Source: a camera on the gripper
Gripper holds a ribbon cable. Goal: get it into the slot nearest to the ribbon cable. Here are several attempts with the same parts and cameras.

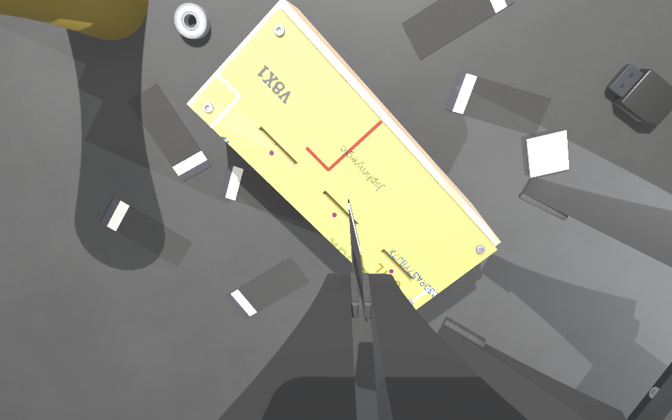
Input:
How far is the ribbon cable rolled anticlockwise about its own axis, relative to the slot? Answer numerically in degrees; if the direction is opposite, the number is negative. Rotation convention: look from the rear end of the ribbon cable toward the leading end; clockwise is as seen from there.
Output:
-31
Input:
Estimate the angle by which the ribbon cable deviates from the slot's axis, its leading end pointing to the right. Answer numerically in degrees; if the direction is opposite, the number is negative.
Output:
-2
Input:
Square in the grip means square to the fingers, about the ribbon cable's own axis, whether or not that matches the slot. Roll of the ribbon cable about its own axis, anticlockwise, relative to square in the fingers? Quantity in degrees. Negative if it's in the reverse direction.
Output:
+13

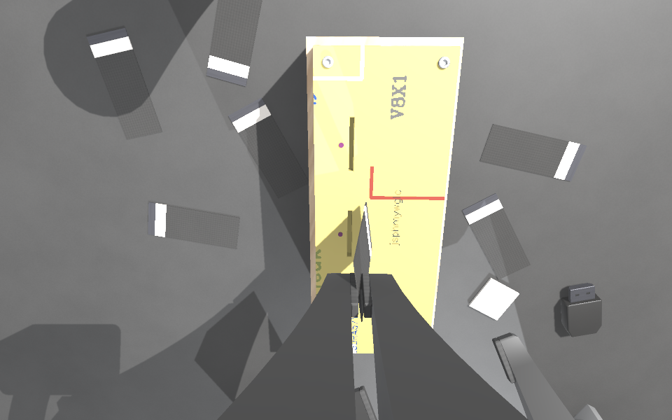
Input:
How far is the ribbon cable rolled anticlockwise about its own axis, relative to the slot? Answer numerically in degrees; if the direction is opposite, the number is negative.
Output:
+8
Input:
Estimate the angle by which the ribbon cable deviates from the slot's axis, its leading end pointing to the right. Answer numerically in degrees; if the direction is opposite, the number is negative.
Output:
+7
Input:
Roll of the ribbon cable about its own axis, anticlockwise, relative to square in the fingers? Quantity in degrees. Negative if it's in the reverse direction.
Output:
+8
